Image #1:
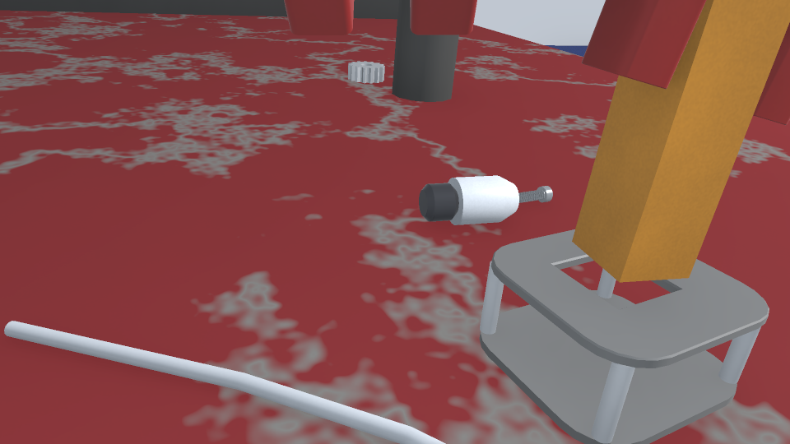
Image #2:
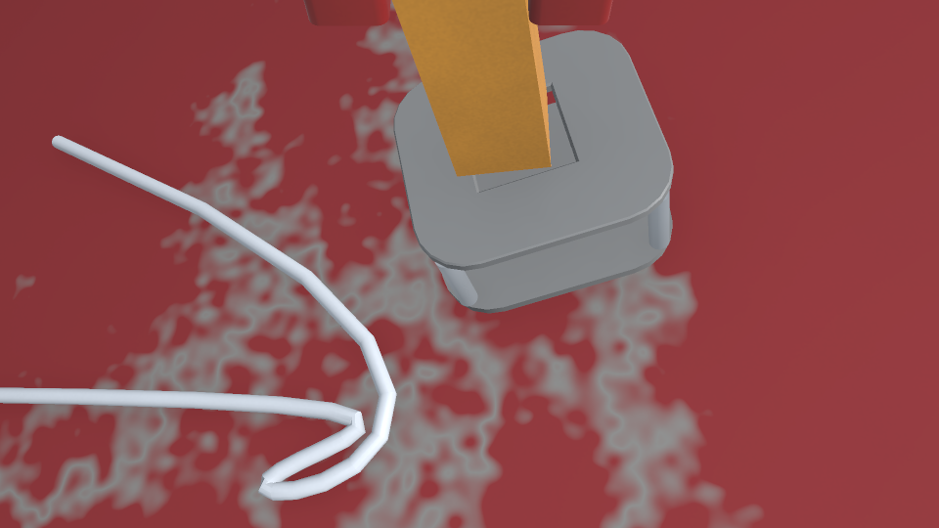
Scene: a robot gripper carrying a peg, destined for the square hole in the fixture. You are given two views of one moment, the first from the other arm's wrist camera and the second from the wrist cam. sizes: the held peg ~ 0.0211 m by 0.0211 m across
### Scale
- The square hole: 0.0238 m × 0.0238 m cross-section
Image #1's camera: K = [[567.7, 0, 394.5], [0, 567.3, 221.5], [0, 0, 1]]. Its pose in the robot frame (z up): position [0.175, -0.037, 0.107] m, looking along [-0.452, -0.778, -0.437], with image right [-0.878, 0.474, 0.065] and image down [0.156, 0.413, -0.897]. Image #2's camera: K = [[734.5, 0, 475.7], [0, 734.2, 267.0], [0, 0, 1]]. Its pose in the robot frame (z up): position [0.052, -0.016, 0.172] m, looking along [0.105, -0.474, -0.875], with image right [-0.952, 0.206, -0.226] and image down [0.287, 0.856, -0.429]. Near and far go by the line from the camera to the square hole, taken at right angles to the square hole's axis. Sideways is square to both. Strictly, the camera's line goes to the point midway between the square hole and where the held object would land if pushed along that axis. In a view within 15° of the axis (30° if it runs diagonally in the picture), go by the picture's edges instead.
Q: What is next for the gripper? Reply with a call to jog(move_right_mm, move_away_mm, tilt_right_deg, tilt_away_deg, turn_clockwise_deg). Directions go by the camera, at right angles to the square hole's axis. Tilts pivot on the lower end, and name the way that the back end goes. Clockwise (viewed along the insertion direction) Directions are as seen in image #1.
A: jog(-2.0, 4.5, -2, -2, -12)
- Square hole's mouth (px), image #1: (615, 275)
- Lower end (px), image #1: (628, 259)
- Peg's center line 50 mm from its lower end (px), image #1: (692, 67)
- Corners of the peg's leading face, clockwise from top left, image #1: (571, 241), (635, 239), (688, 278), (619, 282)
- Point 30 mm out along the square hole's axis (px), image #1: (642, 175)
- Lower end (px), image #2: (502, 132)
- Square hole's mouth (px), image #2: (515, 136)
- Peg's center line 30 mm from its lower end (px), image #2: (480, 40)
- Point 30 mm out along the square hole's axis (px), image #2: (489, 50)
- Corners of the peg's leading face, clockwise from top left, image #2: (457, 101), (546, 90), (551, 167), (457, 176)
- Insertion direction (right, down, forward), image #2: [0.23, 0.43, 0.87]
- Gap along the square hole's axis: 8 mm
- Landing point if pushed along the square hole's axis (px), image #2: (509, 153)
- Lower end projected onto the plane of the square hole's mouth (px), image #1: (620, 285)
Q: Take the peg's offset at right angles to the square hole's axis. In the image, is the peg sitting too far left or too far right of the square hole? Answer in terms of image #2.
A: Left
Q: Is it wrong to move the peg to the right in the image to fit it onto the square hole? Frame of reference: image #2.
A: No
